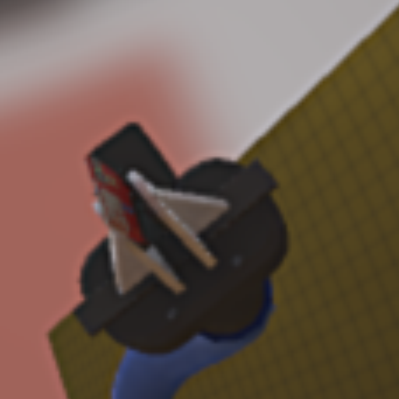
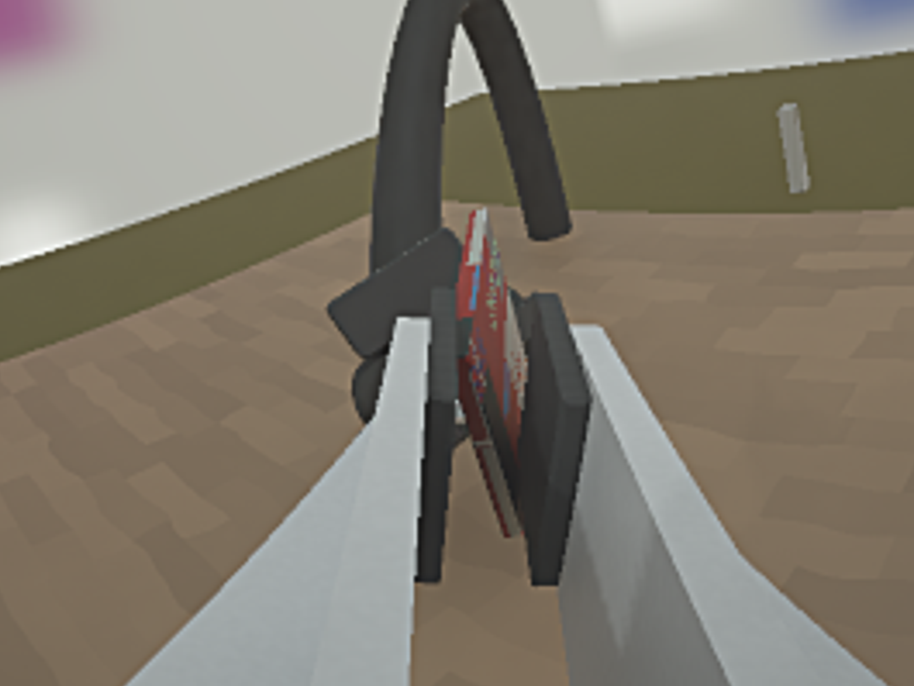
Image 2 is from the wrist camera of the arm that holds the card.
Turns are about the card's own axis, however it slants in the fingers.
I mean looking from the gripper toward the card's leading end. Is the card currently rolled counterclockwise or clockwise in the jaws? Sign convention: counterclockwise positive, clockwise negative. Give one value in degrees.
+17.7
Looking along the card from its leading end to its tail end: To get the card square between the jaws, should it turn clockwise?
no
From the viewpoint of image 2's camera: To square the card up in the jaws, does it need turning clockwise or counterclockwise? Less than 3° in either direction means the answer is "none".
clockwise
